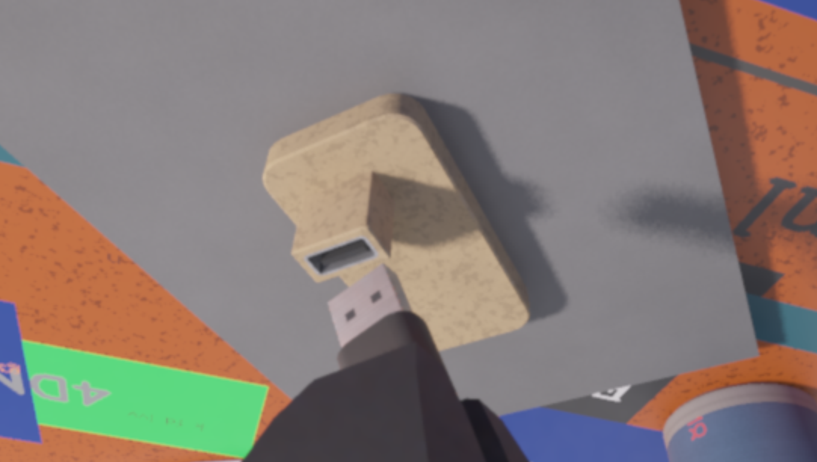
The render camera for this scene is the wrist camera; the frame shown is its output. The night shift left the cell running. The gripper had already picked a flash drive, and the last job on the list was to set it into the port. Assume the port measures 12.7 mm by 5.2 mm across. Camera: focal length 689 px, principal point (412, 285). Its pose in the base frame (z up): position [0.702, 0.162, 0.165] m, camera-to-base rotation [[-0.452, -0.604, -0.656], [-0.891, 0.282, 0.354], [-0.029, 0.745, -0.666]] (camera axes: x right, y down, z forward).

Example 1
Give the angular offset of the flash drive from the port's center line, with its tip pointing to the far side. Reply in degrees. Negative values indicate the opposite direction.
5
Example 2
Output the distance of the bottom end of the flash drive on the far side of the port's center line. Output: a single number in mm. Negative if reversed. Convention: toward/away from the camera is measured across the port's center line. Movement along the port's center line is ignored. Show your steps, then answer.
Tip at (362, 288), port at (341, 256)
Gap along the axis ≈ 14.4 mm
Pushed straight in, it lands at (368, 229)
Its miss has a component of 30.5 px to the near side
Scale that way ≈ 3.79 px/mm
Offset = 30.5 / 3.79 = 8.0 mm
So: -8.0
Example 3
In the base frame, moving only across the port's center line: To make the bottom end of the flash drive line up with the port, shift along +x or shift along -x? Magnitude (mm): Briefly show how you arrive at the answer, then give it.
Move right ≈ -4.5 mm, along [-0.58, -0.82, 0.00]
Move to the far side ≈ 8.1 mm, along [-0.82, 0.58, 0.00]
x: -4.5 × -0.58 + 8.1 × -0.82 = -4.0 mm
So: -x, 4.0 mm
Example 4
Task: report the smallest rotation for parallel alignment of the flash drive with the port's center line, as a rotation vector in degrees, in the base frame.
[-18, 6, 0]
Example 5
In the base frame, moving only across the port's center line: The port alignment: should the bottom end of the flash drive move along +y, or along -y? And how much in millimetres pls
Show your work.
Move right ≈ -4.5 mm, along [-0.58, -0.82, 0.00]
Move to the far side ≈ 8.1 mm, along [-0.82, 0.58, 0.00]
y: -4.5 × -0.82 + 8.1 × 0.58 = 8.4 mm
So: +y, 8.4 mm
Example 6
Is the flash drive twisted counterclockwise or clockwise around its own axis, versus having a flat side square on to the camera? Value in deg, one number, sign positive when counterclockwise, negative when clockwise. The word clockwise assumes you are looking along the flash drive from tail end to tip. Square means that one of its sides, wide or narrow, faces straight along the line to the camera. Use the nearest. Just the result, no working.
23
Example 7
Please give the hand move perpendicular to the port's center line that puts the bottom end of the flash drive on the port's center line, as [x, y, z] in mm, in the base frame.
[-4.0, 8.3, 0.0]
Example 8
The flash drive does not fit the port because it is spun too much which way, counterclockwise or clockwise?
counterclockwise
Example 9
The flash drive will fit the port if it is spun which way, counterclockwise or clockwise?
clockwise
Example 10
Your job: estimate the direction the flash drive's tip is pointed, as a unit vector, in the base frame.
[0.11, 0.31, -0.94]
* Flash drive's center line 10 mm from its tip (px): (378, 331)
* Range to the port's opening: 13.2 cm
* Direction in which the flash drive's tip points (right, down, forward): [-0.30, -0.68, 0.67]
